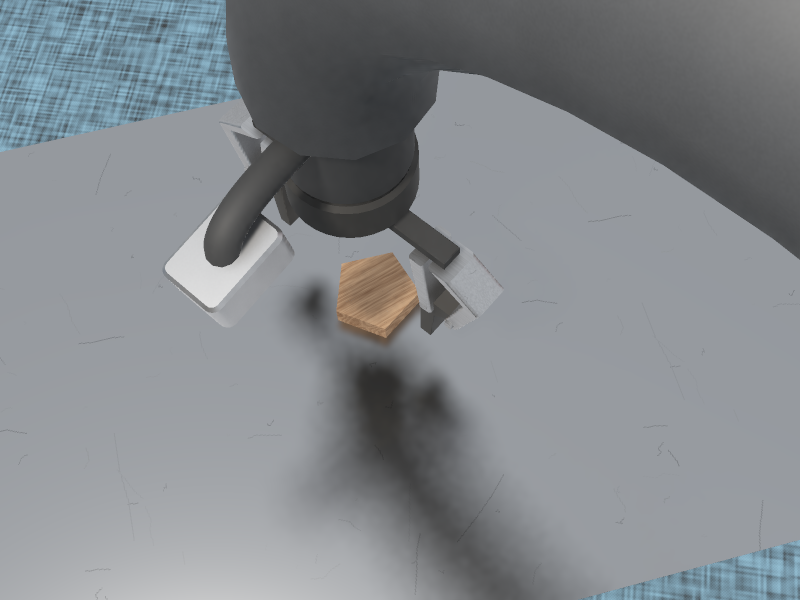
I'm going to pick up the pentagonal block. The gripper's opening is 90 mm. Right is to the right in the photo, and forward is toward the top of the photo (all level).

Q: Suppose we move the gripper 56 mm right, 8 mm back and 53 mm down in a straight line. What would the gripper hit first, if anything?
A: The pentagonal block
